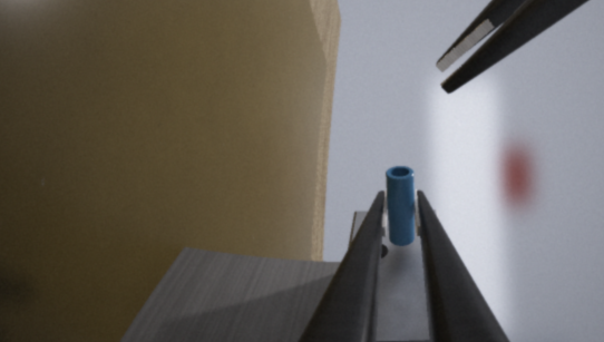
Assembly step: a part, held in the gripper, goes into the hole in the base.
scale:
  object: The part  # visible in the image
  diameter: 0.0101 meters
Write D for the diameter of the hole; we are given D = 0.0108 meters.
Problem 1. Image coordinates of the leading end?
(401, 237)
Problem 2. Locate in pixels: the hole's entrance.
(374, 250)
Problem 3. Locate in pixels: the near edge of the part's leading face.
(402, 246)
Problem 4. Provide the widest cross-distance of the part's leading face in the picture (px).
25 px
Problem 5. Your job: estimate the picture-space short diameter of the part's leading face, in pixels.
16 px
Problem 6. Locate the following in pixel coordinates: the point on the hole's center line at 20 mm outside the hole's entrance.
(371, 210)
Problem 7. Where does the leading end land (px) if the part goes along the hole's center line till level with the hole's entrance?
(402, 246)
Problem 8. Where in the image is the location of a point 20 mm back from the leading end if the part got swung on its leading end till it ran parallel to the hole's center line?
(400, 196)
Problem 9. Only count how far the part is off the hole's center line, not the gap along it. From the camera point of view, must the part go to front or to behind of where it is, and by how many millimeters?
To front, 2.0 mm
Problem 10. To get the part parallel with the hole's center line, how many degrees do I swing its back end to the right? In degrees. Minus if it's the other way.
0
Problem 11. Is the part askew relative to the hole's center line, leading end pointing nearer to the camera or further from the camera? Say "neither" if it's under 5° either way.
neither
